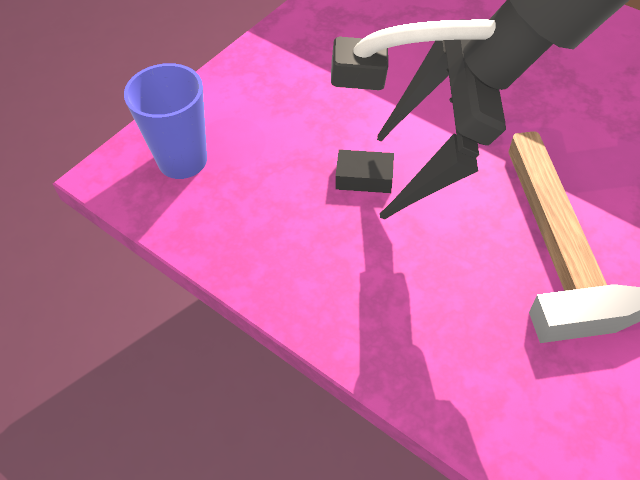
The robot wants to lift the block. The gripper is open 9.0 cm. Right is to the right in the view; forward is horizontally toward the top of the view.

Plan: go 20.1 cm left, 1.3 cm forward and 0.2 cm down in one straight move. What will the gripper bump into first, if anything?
The cup
